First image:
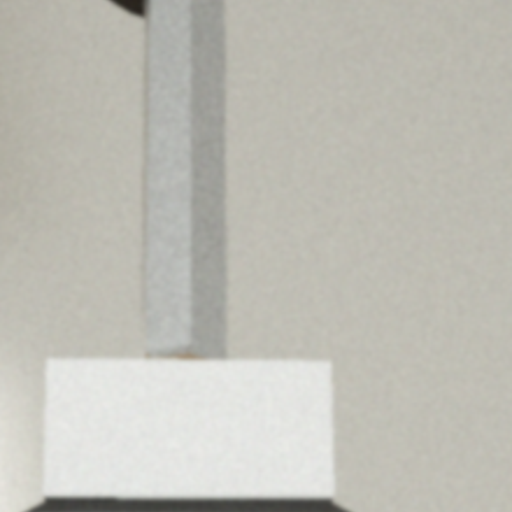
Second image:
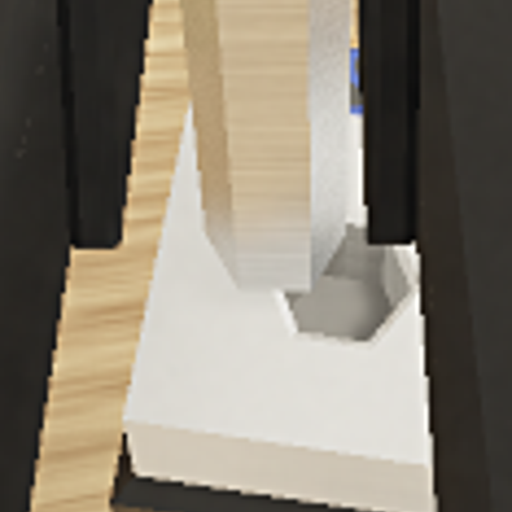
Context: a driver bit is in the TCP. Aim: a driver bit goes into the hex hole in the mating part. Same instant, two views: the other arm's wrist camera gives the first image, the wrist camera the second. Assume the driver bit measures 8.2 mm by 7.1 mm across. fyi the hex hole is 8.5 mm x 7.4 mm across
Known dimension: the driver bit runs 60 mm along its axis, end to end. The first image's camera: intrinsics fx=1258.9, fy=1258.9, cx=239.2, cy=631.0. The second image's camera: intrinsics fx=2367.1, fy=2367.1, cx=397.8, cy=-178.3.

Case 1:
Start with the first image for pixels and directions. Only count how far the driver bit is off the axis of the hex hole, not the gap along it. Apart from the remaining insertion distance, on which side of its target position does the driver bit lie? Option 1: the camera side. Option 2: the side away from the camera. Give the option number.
2

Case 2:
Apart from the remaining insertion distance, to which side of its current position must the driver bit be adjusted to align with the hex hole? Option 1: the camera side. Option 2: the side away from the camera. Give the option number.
1
